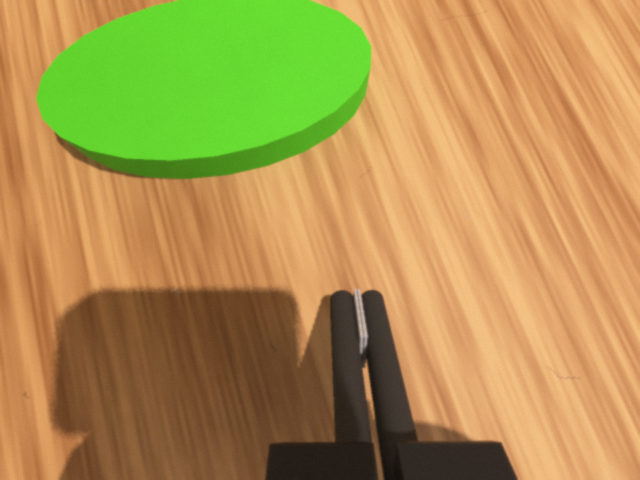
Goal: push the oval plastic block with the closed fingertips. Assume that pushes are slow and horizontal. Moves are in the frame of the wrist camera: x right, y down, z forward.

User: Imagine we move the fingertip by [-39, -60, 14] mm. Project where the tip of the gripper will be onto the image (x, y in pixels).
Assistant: [232, 114]

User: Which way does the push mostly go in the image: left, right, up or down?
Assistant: up

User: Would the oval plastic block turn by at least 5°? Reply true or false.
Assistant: false

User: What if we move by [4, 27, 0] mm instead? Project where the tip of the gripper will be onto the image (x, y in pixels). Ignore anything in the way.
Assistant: [369, 396]
